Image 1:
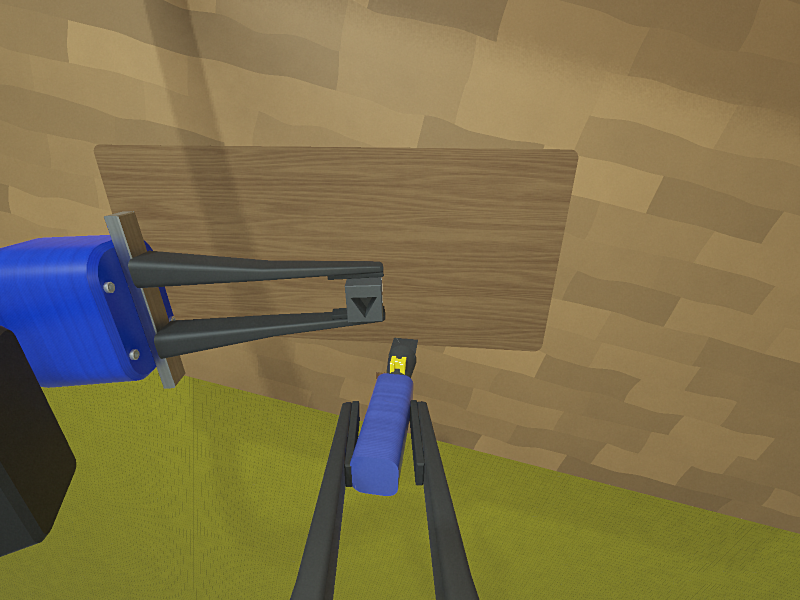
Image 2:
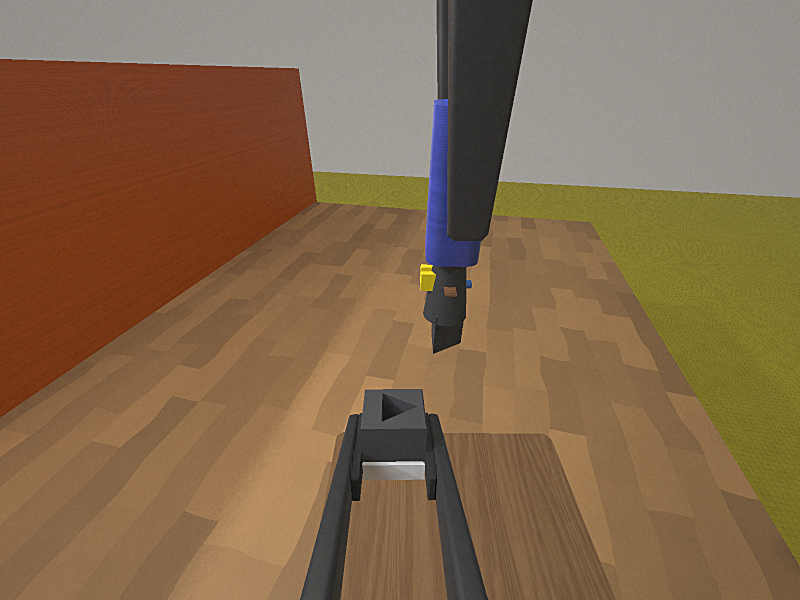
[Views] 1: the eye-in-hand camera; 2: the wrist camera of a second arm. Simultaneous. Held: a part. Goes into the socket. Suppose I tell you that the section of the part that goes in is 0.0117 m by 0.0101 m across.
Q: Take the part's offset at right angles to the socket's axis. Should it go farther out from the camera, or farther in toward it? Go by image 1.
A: Farther in toward the camera, 16 mm.
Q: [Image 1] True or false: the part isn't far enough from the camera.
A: False
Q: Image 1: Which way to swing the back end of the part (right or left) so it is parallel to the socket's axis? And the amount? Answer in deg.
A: Right, 10.2°
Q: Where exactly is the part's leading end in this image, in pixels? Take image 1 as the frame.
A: (405, 344)
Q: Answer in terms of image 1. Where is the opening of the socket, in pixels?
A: (364, 304)
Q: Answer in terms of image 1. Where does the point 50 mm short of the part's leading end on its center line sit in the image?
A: (388, 416)
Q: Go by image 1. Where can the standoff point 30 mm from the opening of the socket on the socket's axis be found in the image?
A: (360, 333)
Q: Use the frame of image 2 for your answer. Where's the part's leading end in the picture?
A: (441, 343)
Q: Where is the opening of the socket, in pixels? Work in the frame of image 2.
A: (393, 406)
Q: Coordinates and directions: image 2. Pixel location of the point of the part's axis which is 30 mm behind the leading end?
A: (449, 270)
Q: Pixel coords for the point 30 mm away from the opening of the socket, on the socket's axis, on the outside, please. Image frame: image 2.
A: (393, 323)
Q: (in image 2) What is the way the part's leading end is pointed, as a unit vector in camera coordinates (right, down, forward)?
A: [-0.01, 0.81, 0.58]
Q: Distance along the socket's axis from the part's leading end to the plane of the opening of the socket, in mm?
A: 11 mm
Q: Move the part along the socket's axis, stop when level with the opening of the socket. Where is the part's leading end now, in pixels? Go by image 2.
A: (439, 368)
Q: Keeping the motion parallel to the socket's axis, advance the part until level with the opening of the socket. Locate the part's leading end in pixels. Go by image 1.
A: (404, 333)
